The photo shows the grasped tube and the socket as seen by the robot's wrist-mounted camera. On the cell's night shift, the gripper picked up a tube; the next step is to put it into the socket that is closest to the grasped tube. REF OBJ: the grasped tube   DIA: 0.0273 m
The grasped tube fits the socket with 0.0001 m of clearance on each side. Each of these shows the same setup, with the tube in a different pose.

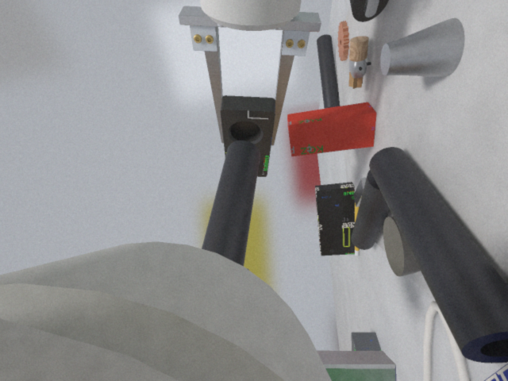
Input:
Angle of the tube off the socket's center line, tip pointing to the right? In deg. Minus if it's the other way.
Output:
+5
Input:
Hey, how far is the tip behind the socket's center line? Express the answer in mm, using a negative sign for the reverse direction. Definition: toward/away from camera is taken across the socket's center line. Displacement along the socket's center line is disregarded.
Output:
-7
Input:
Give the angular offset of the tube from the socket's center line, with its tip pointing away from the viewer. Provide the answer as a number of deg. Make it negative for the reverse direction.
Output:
+7
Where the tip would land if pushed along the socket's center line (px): (245, 128)

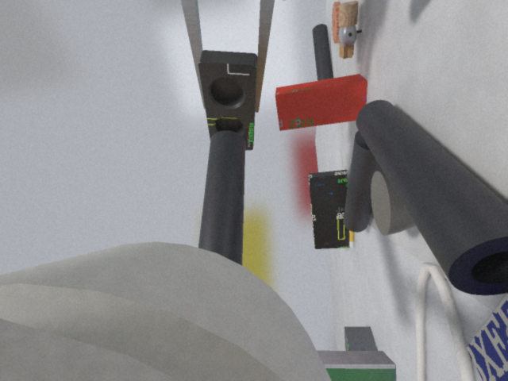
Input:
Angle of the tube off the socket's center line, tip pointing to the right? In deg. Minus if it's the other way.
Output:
-3
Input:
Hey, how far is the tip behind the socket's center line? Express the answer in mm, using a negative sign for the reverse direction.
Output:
+8
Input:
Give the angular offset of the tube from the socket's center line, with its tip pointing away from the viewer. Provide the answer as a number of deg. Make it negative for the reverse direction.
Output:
-2
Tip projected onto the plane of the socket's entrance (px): (233, 103)

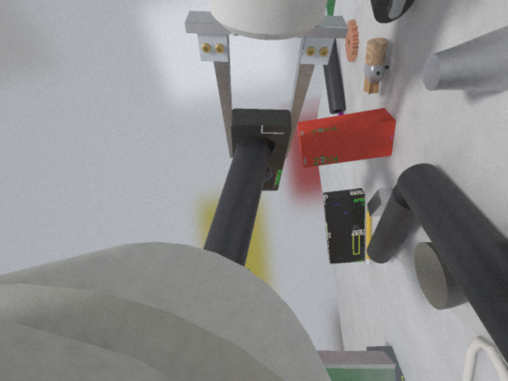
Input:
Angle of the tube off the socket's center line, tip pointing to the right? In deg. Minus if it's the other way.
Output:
+11
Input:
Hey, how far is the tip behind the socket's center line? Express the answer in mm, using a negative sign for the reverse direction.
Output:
-3
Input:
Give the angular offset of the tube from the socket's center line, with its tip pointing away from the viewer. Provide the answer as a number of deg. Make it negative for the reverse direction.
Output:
+5
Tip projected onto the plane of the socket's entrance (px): (253, 146)

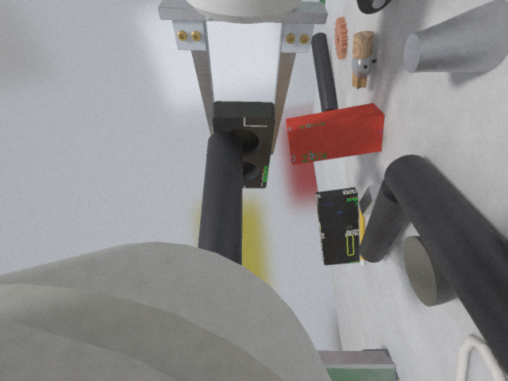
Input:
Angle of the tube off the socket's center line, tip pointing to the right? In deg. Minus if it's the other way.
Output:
-1
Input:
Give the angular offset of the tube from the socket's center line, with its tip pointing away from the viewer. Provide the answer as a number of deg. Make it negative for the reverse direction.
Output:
0
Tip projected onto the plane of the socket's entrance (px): (225, 142)

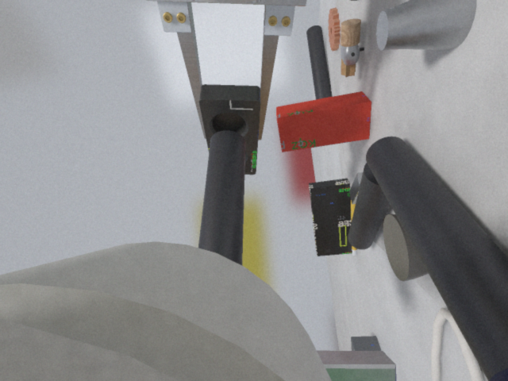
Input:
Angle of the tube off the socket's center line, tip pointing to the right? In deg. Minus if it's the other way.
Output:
0
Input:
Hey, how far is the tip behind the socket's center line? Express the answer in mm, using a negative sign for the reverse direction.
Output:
0
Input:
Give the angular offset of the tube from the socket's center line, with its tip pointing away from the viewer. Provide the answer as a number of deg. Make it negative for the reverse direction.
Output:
0
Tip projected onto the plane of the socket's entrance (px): (229, 127)

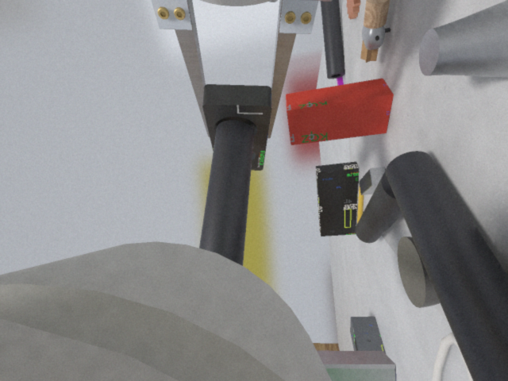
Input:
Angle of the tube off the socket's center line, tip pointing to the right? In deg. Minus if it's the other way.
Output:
+4
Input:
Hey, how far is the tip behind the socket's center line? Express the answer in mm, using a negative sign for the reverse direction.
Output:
-2
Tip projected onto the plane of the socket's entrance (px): (235, 128)

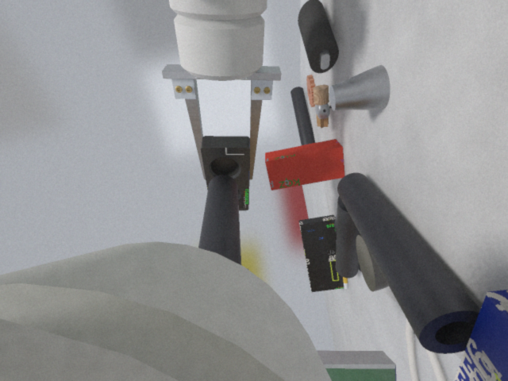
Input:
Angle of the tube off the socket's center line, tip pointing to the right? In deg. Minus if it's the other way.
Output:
0
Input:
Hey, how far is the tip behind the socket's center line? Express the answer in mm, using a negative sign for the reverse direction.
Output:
+3
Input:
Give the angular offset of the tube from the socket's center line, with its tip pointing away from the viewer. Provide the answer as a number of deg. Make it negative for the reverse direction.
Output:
+22
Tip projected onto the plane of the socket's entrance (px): (224, 171)
